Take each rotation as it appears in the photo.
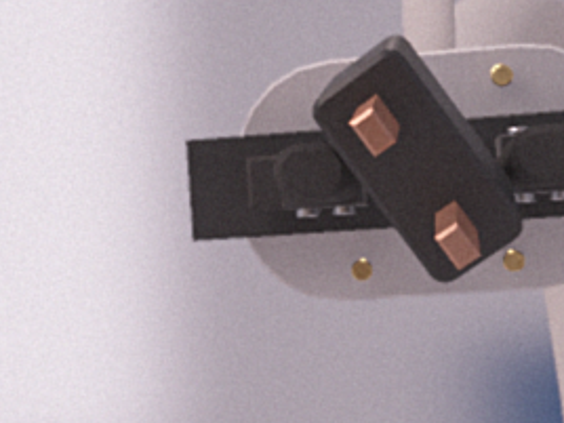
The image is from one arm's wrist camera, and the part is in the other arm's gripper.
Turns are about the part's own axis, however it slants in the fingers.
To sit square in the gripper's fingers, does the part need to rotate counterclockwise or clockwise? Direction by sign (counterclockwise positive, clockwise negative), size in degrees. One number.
-31.9
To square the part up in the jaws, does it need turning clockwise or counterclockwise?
clockwise
